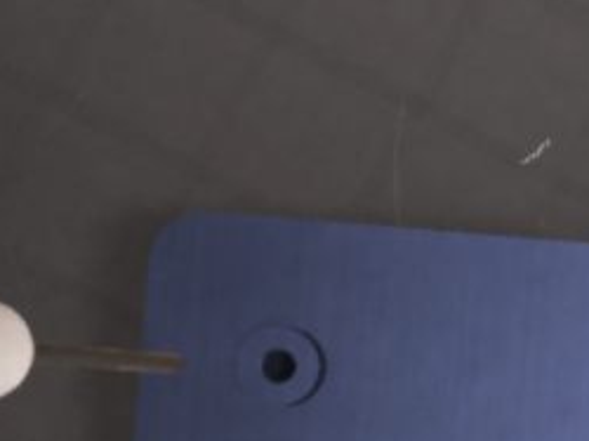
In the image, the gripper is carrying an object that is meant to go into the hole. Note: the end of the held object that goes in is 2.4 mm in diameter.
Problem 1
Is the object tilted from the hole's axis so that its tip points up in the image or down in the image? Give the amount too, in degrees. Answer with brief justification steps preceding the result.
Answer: Tip at (188, 364)
30 mm back along its center line: (39, 354)
If it were straight, that would be at (40, 353)
The difference has a component of 0.6 px down in the image
At about 9.11 px/mm, that's 0.6 / 9.11 = 0.1 mm
Its back end leans asin(0.1 / 30) = 0° that way
Answer: 0°

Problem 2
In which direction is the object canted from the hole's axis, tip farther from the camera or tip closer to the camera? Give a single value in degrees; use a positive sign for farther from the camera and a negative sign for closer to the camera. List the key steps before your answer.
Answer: If it were straight, the object would be seen about 27° from end-on
It's seen about 28° from end-on
Its back end leans 28 - 27 = 1° farther from the camera, so its tip points closer to the camera
Answer: -1

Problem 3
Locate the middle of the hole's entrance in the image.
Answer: (277, 365)

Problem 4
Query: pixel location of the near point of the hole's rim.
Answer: (294, 367)

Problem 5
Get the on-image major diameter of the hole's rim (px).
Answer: 34 px

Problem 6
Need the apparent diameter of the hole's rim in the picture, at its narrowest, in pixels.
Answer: 32 px

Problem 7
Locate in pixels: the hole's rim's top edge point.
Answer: (279, 349)

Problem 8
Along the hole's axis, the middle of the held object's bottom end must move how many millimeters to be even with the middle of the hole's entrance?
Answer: 23.3 mm

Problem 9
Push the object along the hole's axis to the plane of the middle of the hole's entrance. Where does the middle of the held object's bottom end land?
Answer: (274, 370)

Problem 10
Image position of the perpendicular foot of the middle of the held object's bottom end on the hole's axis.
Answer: (191, 358)
